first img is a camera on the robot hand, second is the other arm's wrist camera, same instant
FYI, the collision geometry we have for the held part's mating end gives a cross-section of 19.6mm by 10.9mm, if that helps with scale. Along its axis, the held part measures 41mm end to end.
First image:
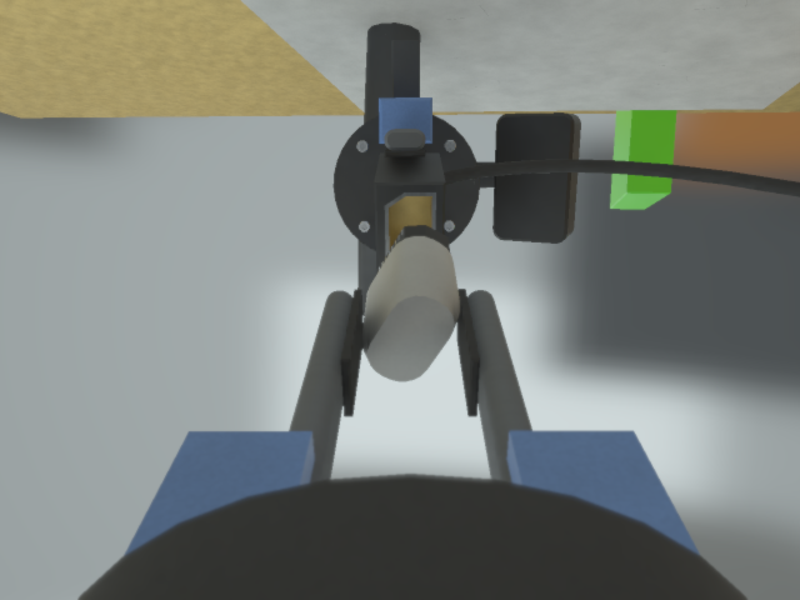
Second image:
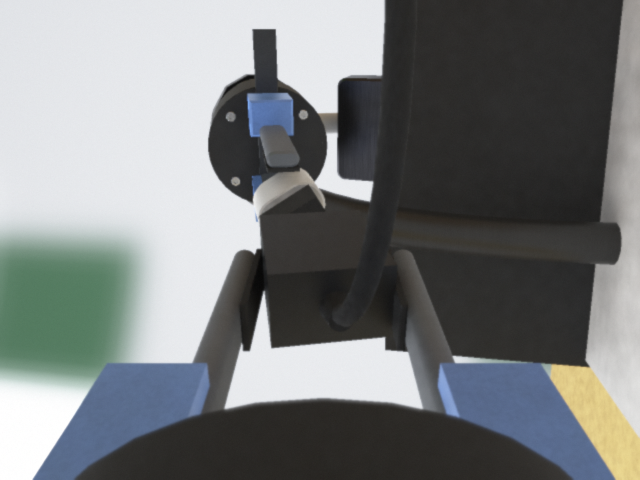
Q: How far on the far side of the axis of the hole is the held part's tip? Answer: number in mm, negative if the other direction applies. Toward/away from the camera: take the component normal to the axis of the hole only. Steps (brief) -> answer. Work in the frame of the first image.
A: The first image: tip at [409, 257], hole at [410, 232]
The second image: tip at [299, 226], hole at [312, 241]
Let g be the gap along the axis, d the offset away from the first image's camera, and s the offset to the right in the first image
s ≈ -0.3 mm
In the first image it looks 6.3 mm out along the axis: 0.32 g + 0.95 d = 6.3
In the second image it looks -2.1 mm across the axis (right is positive): -0.95 d + 0.31 s = -2.1
Solving: g = 13.4 mm, d = 2.1 mm
Answer: +2.1

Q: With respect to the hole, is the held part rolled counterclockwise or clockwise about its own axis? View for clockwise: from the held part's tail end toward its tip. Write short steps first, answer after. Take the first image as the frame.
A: Across its tip, its midline runs from [390, 247] to [427, 267]
Matched to the hole, that would run from [388, 257] to [430, 257]
So it's rolled about 30° clockwise
Answer: clockwise

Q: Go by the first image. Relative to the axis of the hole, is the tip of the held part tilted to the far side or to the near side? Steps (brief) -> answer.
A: Tip at [409, 257]
30 mm back along its center line: [410, 314]
If it were straight, that would be at [409, 308]
The difference has a component of 6.4 px to the far side
At about 4.23 px/mm, that's 6.4 / 4.23 = 1.5 mm
Its tail end leans asin(1.5 / 30) = 3° that way, so its tip points to the near side
Answer: near side

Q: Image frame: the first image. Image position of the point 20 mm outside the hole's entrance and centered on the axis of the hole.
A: [410, 259]

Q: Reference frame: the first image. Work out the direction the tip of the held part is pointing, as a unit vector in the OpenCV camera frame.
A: [0.00, -0.47, 0.88]

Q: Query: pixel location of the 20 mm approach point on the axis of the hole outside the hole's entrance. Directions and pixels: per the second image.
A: [303, 218]

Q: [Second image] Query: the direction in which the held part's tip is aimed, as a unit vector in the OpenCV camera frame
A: [0.21, 0.39, -0.89]

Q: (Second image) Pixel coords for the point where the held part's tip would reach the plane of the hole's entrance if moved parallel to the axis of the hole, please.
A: [304, 242]

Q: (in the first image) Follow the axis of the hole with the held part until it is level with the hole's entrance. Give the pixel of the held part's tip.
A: [409, 240]

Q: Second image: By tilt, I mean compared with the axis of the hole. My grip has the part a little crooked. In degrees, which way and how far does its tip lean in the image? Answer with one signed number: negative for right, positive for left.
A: -3°

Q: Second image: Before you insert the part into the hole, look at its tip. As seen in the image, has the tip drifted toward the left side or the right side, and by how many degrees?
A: The right side, 3 degrees

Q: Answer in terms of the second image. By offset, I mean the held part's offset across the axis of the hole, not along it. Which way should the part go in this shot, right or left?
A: It should go right.
